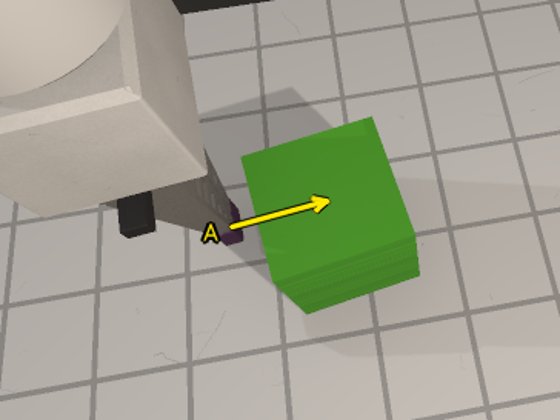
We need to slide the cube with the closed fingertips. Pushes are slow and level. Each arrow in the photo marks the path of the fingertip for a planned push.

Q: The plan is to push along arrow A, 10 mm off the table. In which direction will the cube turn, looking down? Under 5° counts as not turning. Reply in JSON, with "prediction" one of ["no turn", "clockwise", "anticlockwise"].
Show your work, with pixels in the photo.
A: The push goes from (232, 226) to (326, 201).
In the photo, it goes mostly right.
The center of mass is at (337, 221). Projected to the push's height, it's at (344, 236).
The push's line passes above the center of mass.
Pushing right, above the center of mass, turns it clockwise.
Answer: {"prediction": "clockwise"}
